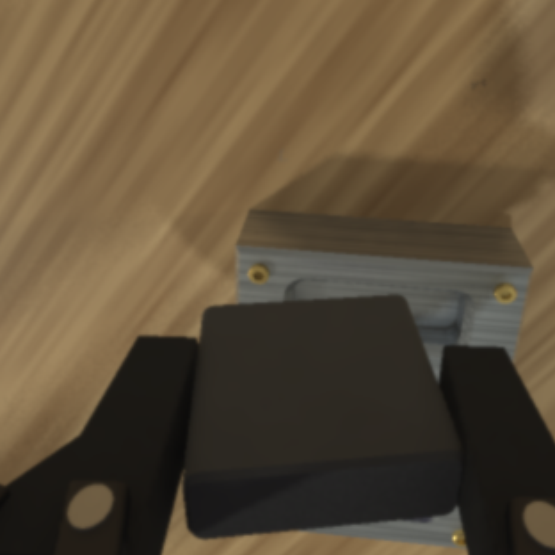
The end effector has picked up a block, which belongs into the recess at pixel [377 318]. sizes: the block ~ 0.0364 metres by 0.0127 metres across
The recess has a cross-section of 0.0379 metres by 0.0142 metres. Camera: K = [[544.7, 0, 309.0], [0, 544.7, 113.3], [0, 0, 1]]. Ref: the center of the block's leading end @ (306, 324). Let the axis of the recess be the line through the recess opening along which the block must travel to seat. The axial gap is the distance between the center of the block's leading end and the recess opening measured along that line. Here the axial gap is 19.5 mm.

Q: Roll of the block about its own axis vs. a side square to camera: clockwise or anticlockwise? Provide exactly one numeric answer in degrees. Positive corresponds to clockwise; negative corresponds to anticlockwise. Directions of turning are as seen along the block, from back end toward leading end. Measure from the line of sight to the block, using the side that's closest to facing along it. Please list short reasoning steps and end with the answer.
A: Across its leading end, its midline runs from (208, 330) to (400, 318)
Square to the camera, that would run from (209, 338) to (401, 310)
So it's rolled about 6° clockwise
So: 6

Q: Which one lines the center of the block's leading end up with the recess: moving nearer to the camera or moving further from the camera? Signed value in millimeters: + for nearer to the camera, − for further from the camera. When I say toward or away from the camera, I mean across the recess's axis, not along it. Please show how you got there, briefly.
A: Leading end at (306, 324), recess at (377, 318)
Gap along the axis ≈ 19.5 mm
Pushed straight in, it lands at (313, 263)
Its miss has a component of 52.7 px nearer to the camera
Scale that way ≈ 3.93 px/mm
Offset = 52.7 / 3.93 = 13.4 mm
So: -13.4

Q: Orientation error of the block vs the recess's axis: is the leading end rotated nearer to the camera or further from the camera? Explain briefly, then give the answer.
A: If it were straight, the block would be seen about 39° from end-on
It's seen about 44° from end-on
Its back end leans 44 - 39 = 5° further from the camera, so its leading end points nearer to the camera
So: nearer

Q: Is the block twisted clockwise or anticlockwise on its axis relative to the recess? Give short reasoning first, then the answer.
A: Across its leading end, its midline runs from (208, 330) to (400, 318)
Matched to the recess, that would run from (207, 328) to (400, 320)
So it's rolled about 2° anticlockwise
So: anticlockwise
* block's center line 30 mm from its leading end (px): (327, 495)
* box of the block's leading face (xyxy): [207, 295, 401, 353]
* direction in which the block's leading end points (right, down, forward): [-0.10, -0.38, 0.92]
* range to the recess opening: 12.9 cm
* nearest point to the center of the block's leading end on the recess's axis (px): (382, 388)
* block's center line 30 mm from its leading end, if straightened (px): (287, 482)
